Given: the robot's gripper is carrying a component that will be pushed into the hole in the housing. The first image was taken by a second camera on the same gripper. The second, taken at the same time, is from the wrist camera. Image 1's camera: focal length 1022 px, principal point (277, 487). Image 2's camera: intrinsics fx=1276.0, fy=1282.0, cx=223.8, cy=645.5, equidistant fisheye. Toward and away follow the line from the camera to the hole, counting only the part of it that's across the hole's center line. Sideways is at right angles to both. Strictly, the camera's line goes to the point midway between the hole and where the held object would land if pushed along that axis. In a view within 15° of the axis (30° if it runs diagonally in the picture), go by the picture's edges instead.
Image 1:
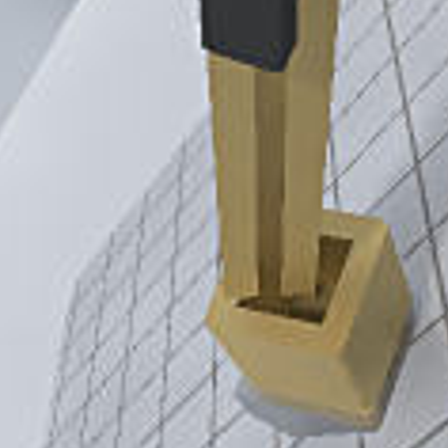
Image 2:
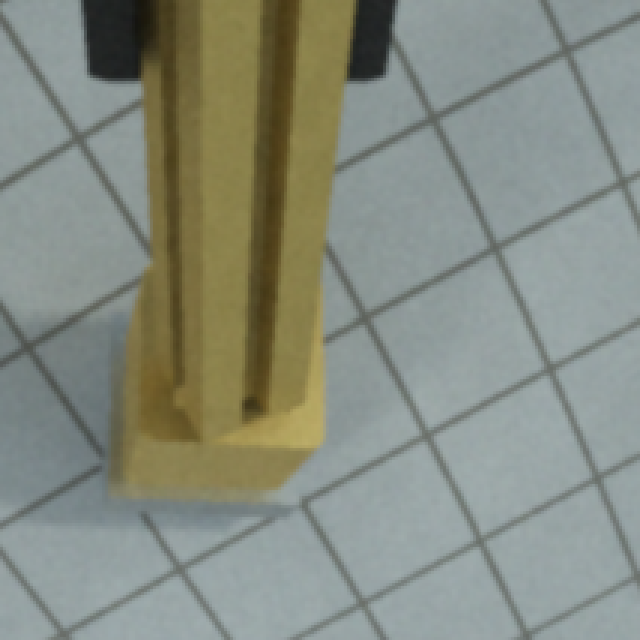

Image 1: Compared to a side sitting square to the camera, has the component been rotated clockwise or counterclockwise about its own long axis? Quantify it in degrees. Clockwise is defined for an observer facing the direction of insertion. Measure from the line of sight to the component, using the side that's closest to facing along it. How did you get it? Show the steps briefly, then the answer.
Across its leading end, its midline runs from (221, 259) to (311, 255)
Square to the camera, that would run from (221, 257) to (311, 257)
So it's rolled about 3° counterclockwise
=> Counterclockwise, 3°

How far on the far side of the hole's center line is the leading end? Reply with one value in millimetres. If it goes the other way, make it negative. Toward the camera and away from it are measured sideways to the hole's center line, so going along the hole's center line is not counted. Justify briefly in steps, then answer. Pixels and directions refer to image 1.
Image 1: leading end at (266, 257), hole at (294, 273)
Image 2: leading end at (230, 380), hole at (232, 354)
Let g be the gap along the axis, d the offset away from image 1's camera, and s the offset to the right in image 1
s ≈ -2.7 mm
In image 1 it looks 4.6 mm out along the axis: 0.55 g + 0.83 d + 0.01 s = 4.6
In image 2 it looks -3.3 mm out along the axis: 0.36 g - 0.88 d + 0.3 s = -3.3
Solving: g = 2.6 mm, d = 3.9 mm
=> 3.9

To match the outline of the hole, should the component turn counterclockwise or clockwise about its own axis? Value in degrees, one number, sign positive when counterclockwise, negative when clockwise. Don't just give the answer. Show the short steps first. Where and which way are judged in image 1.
Across its leading end, its midline runs from (221, 259) to (311, 255)
Matched to the hole, that would run from (225, 243) to (308, 271)
So it's rolled about 25° counterclockwise
=> -25

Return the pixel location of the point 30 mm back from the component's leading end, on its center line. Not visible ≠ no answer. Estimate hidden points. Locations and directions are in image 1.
(267, 135)

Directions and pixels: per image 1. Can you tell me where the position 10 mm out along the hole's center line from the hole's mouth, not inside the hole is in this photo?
(277, 242)

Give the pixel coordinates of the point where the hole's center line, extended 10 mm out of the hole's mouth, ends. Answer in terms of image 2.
(245, 329)

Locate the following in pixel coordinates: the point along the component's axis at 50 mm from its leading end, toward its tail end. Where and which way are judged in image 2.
(238, 120)

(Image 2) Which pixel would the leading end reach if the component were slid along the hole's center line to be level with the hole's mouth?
(227, 386)

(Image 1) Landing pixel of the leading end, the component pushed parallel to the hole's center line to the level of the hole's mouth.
(271, 264)

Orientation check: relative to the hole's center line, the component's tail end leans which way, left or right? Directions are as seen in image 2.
Left

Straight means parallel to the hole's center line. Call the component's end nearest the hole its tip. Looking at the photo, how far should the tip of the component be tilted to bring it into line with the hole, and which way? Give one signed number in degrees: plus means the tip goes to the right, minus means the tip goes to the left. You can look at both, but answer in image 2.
-14°
